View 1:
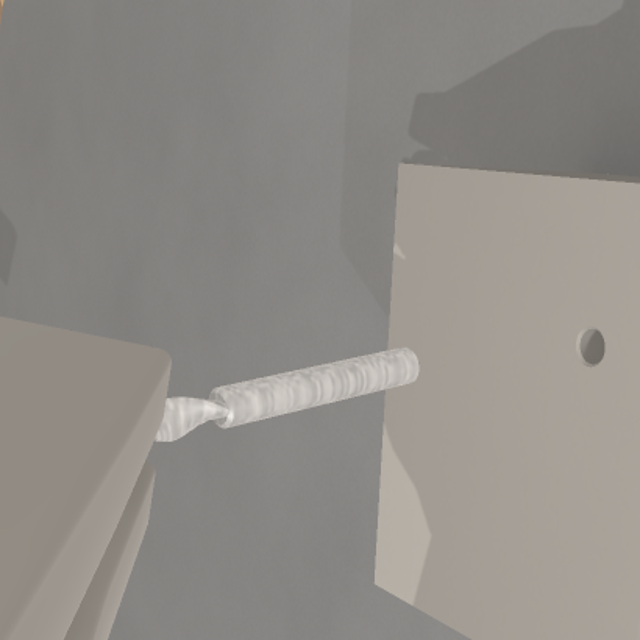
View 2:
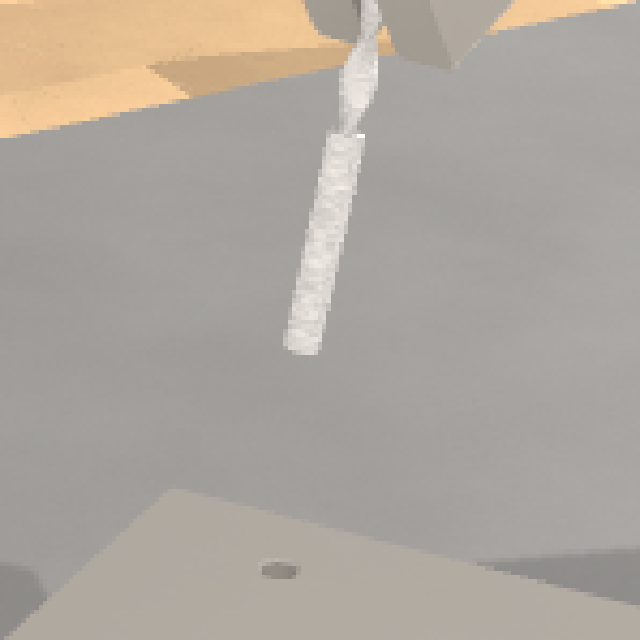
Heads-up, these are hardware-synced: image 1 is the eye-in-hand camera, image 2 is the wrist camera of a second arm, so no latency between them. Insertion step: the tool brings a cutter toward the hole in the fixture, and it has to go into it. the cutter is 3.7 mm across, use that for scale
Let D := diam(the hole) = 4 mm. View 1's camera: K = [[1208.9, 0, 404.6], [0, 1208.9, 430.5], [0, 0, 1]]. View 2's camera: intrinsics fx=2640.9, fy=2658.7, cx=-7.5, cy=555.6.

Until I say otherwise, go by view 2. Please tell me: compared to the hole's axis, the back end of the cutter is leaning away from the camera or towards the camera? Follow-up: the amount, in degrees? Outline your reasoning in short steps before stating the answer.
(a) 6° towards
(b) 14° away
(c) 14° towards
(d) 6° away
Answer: If it were straight, the cutter would be seen about 66° from end-on
It's seen about 72° from end-on
Its back end leans 72 - 66 = 6° away from the camera, so its leading end points towards the camera
=> d
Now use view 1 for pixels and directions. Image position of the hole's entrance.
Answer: (590, 346)
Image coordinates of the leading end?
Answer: (408, 364)
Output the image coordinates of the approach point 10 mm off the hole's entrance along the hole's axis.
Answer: (523, 351)
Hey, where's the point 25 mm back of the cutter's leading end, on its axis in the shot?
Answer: (201, 412)
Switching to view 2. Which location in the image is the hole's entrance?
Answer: (278, 569)
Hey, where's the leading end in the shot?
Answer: (300, 350)
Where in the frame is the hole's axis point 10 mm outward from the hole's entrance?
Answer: (284, 485)
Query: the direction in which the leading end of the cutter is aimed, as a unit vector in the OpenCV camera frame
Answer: [-0.16, 0.90, 0.40]
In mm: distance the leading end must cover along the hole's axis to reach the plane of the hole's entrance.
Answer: 25.4 mm
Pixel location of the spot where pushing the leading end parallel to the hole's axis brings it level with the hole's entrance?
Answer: (284, 569)
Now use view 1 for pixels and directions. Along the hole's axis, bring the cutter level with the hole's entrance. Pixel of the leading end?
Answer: (591, 352)
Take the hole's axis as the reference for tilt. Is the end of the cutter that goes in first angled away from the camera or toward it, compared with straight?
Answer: away
